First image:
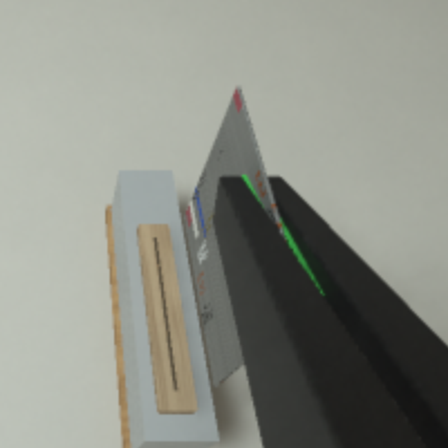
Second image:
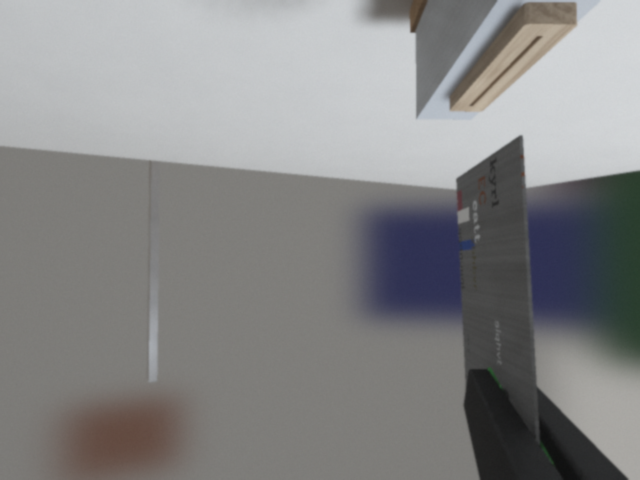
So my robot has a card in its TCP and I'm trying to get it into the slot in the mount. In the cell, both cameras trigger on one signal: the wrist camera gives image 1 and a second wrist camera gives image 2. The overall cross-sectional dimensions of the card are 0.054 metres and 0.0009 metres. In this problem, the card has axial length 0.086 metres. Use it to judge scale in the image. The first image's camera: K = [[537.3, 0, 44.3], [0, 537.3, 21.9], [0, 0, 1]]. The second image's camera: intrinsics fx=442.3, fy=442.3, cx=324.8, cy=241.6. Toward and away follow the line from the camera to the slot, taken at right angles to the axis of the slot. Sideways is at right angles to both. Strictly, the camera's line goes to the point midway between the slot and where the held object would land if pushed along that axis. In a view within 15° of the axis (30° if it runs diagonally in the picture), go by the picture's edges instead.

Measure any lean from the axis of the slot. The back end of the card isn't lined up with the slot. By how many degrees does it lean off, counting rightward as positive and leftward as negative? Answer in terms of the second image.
+2°

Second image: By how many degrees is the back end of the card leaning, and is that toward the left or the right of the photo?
2°, toward the right.

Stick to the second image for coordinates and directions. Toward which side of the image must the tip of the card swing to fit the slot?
Right

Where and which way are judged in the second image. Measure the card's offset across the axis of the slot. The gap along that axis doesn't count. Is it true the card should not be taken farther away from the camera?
No

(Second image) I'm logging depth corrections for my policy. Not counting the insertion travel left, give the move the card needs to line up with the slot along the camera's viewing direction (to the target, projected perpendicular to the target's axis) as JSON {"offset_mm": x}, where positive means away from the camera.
{"offset_mm": 6}

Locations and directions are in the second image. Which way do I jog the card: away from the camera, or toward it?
away

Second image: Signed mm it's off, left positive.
5 mm

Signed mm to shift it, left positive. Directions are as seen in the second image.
-5 mm

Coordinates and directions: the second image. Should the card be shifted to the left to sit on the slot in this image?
No
